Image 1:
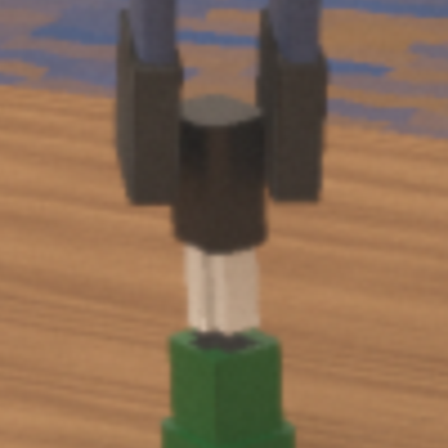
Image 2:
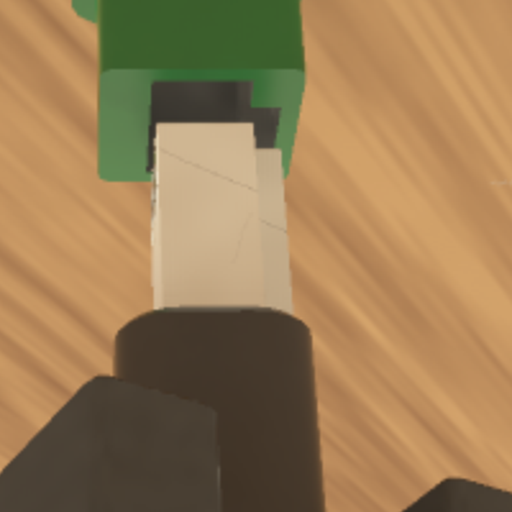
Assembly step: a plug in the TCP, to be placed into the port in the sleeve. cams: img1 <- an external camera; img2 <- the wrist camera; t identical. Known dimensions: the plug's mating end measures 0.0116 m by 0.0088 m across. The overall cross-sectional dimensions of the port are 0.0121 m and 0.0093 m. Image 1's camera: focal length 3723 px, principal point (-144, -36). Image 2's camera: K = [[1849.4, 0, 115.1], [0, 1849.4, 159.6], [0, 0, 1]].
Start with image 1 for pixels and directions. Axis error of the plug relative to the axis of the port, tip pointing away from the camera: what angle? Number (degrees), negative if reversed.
0

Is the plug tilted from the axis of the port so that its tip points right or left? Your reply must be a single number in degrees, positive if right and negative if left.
0
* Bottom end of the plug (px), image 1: (223, 321)
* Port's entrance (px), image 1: (224, 338)
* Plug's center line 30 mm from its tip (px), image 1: (216, 156)
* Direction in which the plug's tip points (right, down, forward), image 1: [0.07, 0.96, 0.27]
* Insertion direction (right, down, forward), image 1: [0.06, 0.96, 0.27]
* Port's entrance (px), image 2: (198, 128)
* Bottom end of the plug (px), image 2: (199, 165)
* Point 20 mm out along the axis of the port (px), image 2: (209, 382)
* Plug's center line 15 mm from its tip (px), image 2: (209, 357)
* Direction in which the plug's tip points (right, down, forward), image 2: [-0.02, -0.85, 0.53]
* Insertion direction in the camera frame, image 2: [-0.01, -0.85, 0.53]
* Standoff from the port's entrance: 3.2 mm
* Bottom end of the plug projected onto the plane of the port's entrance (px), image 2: (198, 127)
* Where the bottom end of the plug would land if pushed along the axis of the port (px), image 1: (224, 338)

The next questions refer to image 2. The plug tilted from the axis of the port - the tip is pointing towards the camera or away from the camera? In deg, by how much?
0°

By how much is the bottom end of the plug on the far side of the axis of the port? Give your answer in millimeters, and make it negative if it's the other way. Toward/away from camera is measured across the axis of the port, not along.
-0.1
